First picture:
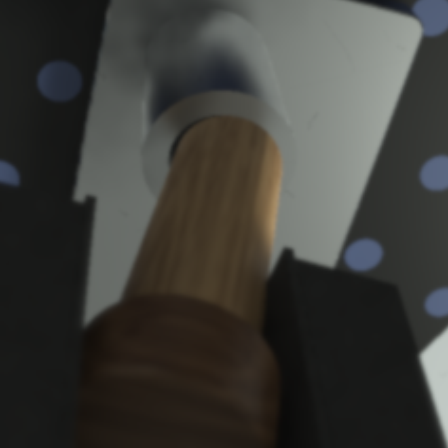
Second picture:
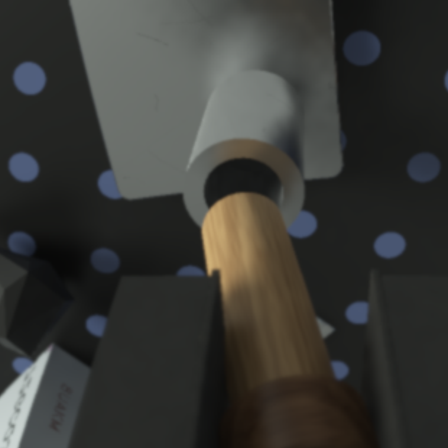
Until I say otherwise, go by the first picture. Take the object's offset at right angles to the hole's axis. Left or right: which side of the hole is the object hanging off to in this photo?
right

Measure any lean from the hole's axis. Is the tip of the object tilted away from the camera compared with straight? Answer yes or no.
yes

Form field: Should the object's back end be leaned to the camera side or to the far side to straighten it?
The back end should be leaned 5° to the far side.

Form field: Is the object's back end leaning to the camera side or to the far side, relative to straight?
The back end leans 5° to the camera side.

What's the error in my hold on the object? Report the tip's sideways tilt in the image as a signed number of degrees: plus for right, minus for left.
10°

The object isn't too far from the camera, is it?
No, it isn't.
